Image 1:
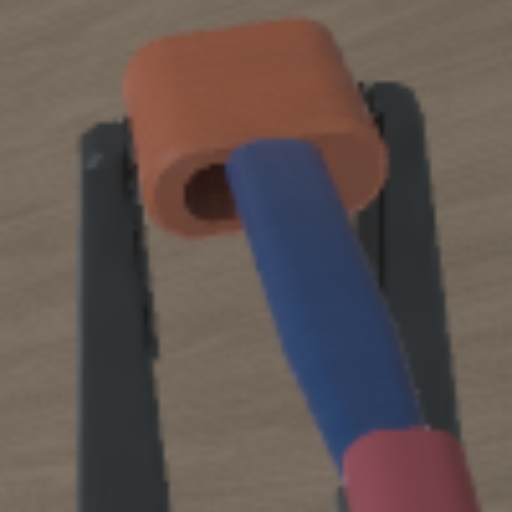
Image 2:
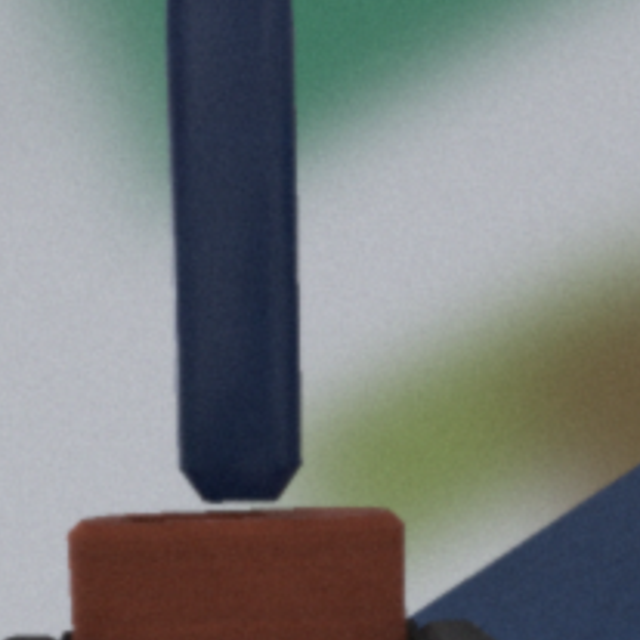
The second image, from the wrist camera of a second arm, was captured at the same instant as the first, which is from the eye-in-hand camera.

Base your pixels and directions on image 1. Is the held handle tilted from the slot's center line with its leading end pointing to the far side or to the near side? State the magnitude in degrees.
far side, 1°

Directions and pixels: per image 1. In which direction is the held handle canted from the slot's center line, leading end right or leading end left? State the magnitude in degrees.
left, 1°

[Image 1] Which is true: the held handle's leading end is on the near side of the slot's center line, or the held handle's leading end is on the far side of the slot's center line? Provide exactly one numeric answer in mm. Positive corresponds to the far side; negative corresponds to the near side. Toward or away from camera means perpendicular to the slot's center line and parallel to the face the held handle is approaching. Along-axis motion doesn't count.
-4.7

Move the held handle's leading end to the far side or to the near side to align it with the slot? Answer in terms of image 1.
far side

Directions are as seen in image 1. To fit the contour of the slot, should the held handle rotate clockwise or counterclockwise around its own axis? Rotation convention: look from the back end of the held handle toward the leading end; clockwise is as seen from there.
counterclockwise
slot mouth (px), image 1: (237, 190)
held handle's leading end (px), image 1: (270, 152)
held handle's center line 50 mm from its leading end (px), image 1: (340, 340)
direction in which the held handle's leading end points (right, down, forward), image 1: [-0.09, -0.62, 0.78]
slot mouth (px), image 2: (194, 516)
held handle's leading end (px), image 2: (240, 501)
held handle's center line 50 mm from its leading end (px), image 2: (229, 39)
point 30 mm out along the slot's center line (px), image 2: (183, 233)
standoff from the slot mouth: 1.0 mm
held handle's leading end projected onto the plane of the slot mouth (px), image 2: (240, 510)
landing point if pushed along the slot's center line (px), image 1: (269, 149)

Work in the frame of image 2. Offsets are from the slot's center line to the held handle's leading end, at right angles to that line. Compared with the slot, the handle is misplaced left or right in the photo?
Right
